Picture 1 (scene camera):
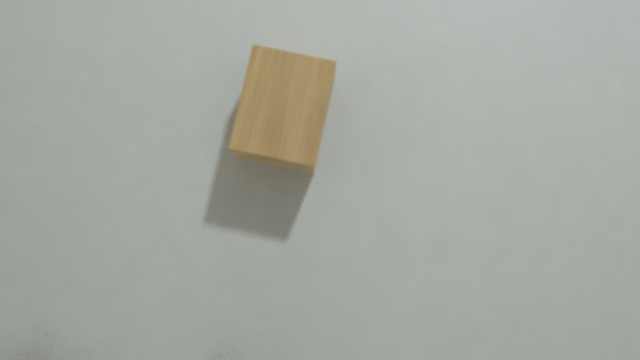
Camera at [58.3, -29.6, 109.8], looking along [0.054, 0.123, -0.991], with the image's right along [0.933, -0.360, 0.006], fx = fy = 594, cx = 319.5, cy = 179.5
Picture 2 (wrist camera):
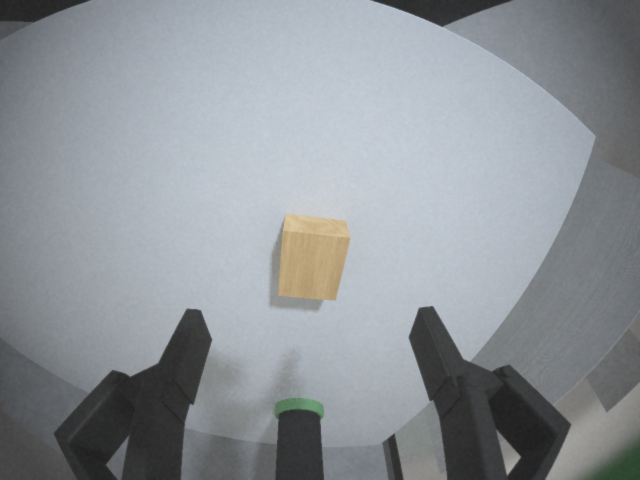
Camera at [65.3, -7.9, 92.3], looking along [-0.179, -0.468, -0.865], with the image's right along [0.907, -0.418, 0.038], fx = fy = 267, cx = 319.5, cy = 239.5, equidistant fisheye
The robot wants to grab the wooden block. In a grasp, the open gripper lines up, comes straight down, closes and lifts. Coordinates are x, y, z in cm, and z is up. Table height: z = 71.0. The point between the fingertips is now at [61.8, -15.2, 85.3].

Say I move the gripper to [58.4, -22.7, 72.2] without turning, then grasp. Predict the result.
It's held firmly, and lifts cleanly.

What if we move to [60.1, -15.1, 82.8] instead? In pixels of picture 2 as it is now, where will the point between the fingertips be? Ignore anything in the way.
[275, 299]

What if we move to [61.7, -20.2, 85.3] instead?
[350, 382]

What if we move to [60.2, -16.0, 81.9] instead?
[288, 299]

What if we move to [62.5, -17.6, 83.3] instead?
[342, 322]
